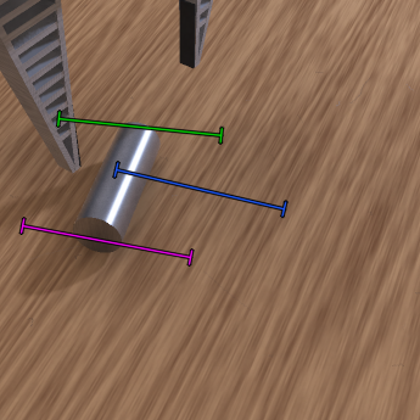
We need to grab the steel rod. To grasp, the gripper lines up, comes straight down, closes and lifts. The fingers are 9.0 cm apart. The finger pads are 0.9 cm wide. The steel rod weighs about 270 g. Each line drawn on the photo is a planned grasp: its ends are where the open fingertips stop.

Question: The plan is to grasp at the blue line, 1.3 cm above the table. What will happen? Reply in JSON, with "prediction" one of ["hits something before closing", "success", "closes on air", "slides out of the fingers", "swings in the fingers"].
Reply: {"prediction": "hits something before closing"}
